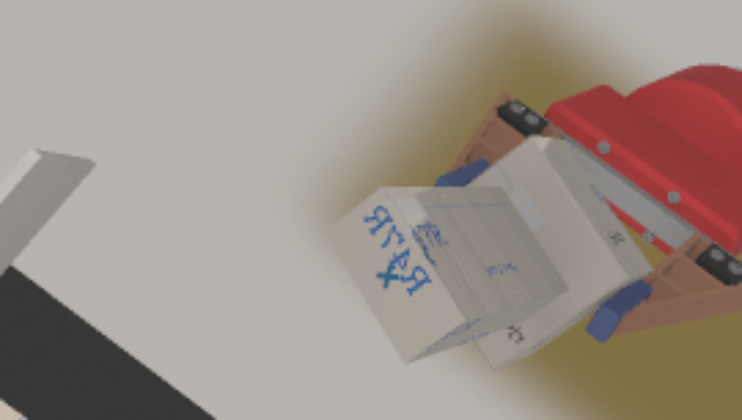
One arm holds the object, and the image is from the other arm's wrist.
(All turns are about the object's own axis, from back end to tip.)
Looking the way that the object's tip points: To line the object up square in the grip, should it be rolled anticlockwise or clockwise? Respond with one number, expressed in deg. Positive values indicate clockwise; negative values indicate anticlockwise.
+19
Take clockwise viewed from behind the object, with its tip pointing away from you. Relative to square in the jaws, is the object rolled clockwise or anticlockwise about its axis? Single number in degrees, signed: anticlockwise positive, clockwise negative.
+19
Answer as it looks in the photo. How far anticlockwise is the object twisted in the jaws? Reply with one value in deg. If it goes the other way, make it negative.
-19
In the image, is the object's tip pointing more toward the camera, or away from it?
toward
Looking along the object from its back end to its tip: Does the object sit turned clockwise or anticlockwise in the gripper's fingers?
anticlockwise
